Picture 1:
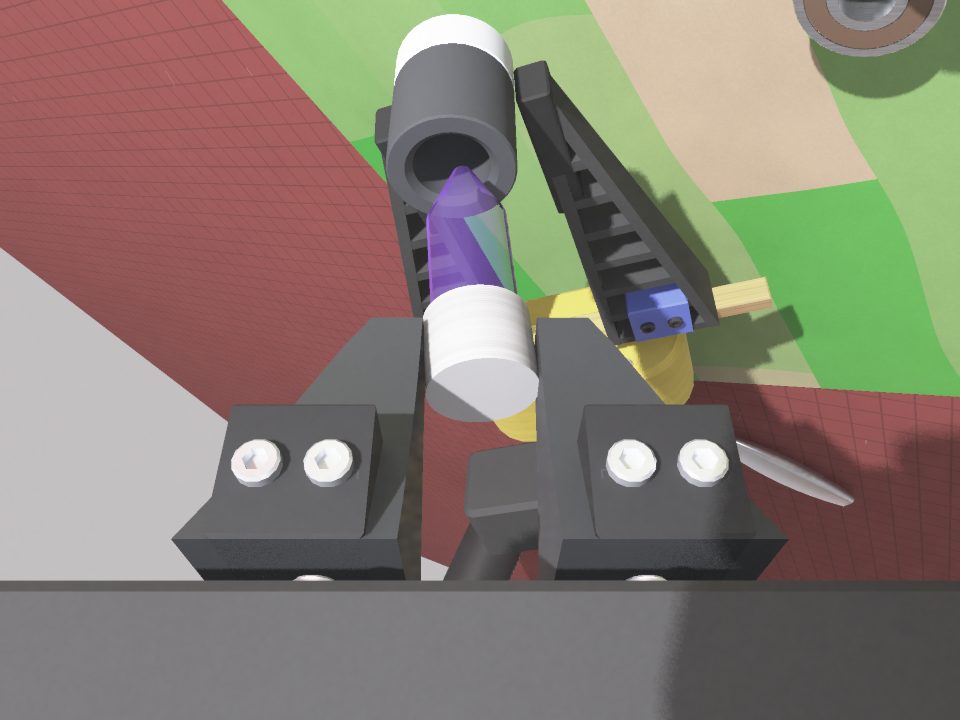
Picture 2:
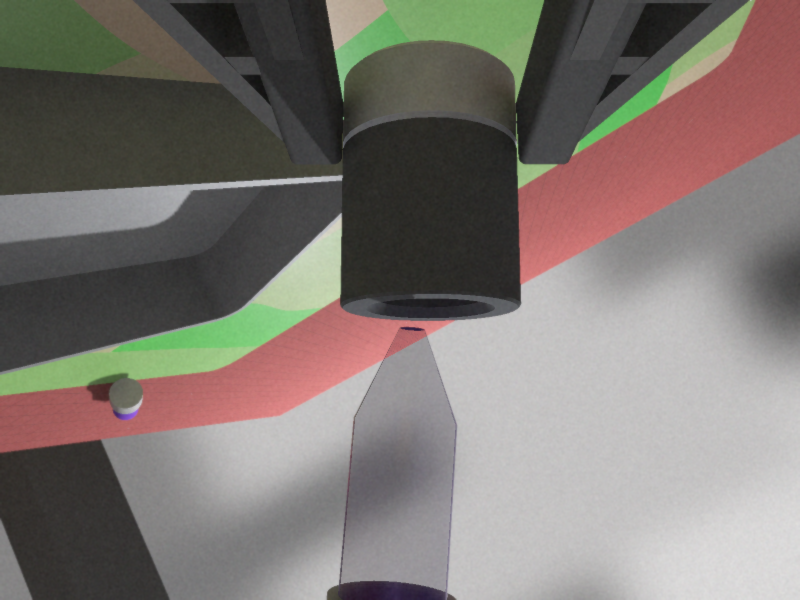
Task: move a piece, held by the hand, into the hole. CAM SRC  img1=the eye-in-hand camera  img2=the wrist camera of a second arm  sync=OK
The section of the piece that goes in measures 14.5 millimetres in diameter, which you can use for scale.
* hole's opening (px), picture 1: [451, 171]
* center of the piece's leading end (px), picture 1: [462, 173]
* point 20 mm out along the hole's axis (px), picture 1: [449, 246]
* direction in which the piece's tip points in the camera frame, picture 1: [-0.08, -0.81, 0.59]
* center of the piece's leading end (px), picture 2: [412, 328]
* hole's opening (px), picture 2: [430, 309]
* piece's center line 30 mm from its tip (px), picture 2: [395, 549]
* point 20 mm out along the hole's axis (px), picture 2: [430, 454]
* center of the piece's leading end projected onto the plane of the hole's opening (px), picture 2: [412, 310]
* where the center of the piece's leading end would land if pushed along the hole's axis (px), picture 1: [462, 164]
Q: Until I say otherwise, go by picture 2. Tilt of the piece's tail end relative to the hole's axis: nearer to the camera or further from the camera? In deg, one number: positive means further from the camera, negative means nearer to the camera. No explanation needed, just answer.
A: -1
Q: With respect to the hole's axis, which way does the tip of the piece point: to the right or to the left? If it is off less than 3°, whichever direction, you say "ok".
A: right
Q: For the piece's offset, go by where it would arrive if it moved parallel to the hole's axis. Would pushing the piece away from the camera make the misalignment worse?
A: Yes
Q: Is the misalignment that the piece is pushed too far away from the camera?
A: Yes
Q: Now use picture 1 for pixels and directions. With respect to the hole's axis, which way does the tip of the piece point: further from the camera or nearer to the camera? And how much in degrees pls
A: 0°
